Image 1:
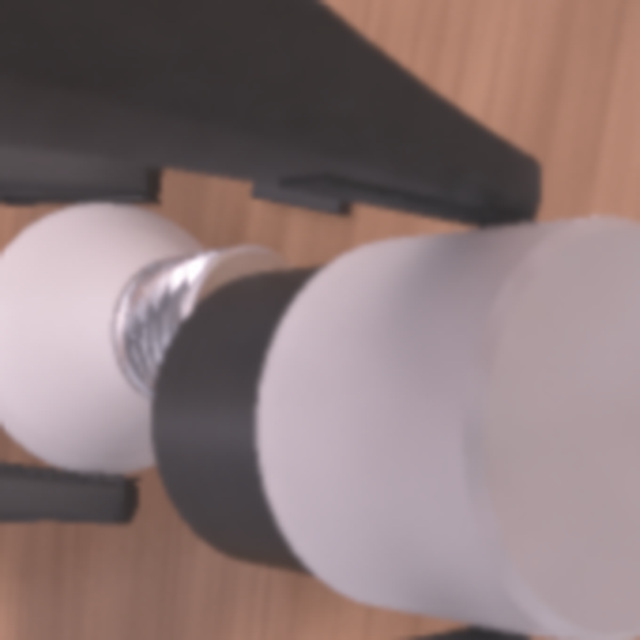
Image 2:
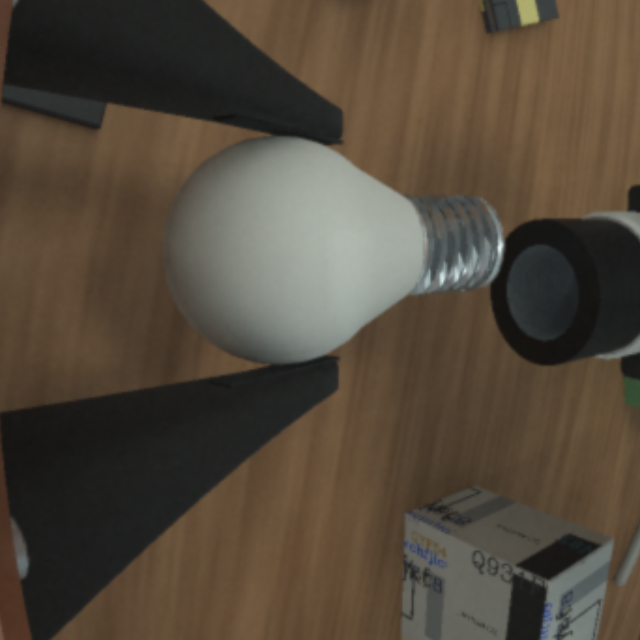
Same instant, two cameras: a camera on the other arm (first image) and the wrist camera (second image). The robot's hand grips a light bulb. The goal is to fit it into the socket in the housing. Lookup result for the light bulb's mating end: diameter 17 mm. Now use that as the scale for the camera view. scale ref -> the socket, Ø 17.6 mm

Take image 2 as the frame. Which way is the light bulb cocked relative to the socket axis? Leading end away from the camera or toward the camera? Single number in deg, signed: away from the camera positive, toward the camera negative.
-3.2
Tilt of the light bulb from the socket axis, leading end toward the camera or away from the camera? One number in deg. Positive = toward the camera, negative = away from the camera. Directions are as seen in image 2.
+3.2
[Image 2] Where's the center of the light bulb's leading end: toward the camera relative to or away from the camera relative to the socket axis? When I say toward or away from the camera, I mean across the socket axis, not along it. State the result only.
Away
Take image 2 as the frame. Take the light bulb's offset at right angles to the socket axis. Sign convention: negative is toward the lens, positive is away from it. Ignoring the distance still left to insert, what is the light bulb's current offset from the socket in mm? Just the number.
4
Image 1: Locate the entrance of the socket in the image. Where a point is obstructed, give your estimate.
[276, 418]
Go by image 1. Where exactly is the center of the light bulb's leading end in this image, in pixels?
[255, 326]
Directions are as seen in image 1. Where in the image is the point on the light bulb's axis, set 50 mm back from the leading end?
[65, 342]
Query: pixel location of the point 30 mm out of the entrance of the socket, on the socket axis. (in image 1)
[122, 412]
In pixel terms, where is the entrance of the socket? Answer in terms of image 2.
[541, 292]
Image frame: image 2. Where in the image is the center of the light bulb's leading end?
[475, 243]
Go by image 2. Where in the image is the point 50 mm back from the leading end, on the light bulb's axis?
[193, 252]
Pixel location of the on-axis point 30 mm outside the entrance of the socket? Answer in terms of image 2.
[410, 306]
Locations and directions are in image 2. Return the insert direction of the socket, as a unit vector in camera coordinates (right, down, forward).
[0.82, 0.00, 0.57]
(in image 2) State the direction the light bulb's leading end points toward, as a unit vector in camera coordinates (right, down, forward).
[0.85, -0.01, 0.53]
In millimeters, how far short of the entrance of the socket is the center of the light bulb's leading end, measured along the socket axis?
12 mm
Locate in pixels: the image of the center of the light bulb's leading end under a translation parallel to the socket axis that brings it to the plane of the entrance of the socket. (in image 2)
[521, 241]
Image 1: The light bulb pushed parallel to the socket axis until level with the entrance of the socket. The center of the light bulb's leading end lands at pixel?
[325, 322]
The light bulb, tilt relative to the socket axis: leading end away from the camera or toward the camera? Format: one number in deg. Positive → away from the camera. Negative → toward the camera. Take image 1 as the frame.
-3.1
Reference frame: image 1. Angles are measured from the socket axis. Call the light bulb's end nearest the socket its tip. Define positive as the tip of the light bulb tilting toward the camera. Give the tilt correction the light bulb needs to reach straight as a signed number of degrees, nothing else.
-3.1
